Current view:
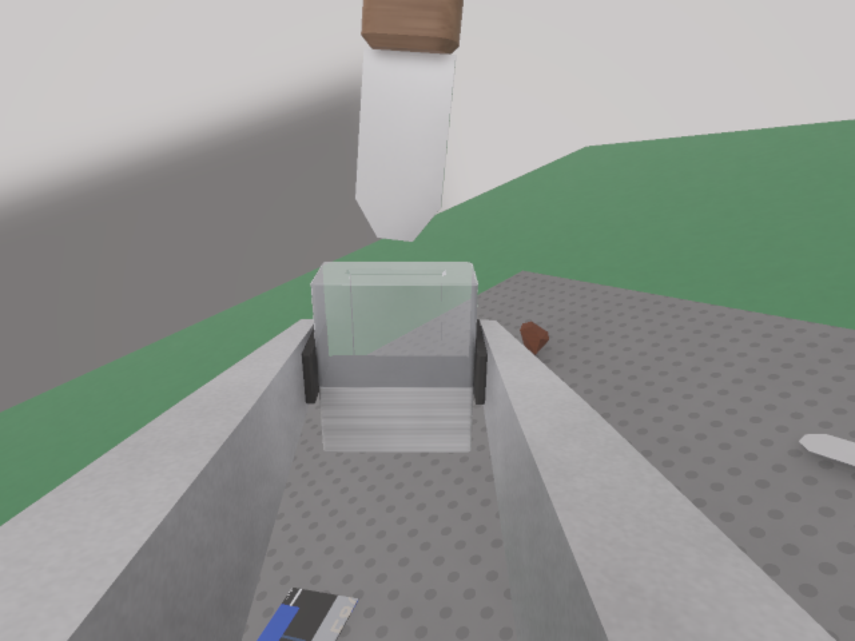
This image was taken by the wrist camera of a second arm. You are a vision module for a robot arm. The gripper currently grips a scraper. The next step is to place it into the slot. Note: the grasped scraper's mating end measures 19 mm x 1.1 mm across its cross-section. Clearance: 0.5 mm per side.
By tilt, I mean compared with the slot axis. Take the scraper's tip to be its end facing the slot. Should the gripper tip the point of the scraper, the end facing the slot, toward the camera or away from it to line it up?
Away from it
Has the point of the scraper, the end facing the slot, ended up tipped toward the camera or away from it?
Toward the camera
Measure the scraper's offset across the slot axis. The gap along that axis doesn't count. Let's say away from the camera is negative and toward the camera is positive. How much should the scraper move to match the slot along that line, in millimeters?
+6.1 mm
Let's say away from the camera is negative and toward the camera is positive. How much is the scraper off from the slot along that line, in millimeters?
-6.1 mm
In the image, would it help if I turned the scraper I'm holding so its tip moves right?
Yes
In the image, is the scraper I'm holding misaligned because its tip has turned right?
No
